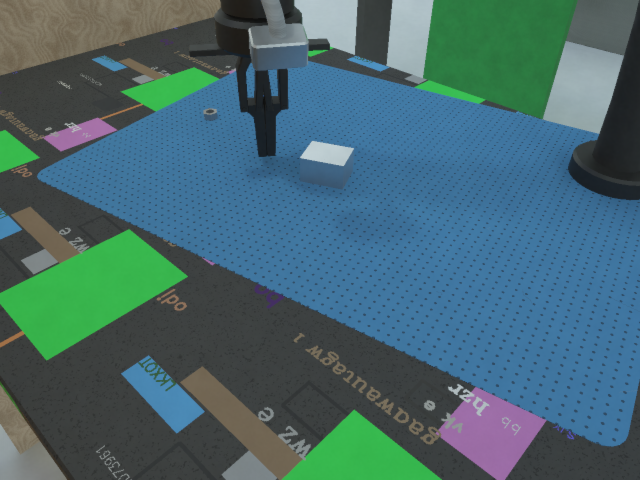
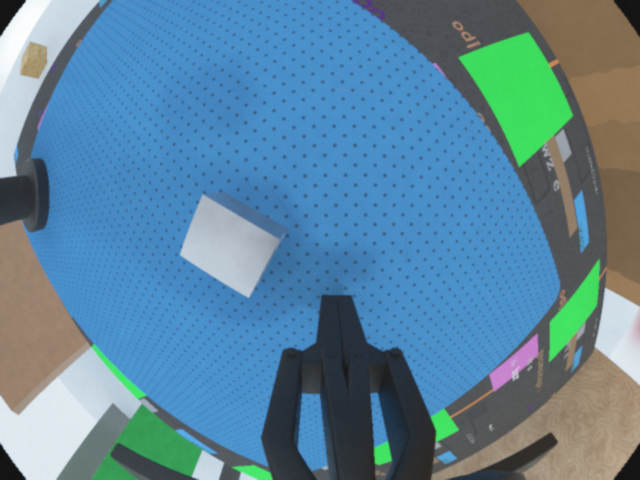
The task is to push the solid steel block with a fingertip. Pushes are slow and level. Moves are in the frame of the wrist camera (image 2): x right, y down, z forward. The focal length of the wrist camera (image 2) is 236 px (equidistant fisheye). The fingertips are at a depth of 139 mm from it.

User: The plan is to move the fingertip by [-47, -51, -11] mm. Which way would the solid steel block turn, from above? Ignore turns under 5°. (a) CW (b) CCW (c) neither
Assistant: b
